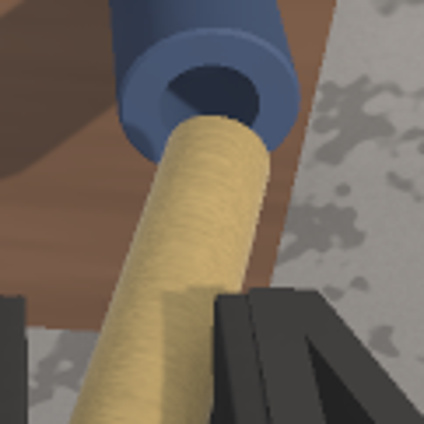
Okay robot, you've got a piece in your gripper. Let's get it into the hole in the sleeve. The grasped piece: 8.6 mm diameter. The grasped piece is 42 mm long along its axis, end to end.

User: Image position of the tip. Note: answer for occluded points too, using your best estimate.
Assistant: x=219, y=152
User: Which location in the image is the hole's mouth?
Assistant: x=209, y=106
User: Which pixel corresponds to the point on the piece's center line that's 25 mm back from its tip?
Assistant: x=150, y=384
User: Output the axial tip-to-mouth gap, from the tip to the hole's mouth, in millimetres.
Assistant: 7 mm
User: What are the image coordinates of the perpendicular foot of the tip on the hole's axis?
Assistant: x=218, y=159
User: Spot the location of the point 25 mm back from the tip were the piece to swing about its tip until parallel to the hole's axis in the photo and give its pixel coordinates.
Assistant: x=261, y=395
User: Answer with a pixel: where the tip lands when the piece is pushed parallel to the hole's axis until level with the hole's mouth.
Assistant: x=210, y=100
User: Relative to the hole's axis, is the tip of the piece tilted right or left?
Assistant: right
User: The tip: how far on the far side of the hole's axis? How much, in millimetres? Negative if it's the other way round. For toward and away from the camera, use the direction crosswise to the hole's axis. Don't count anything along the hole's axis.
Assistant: -1
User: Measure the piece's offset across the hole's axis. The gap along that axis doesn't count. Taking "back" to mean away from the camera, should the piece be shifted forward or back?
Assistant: back
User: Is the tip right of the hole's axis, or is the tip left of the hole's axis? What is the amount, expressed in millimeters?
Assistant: 0 mm
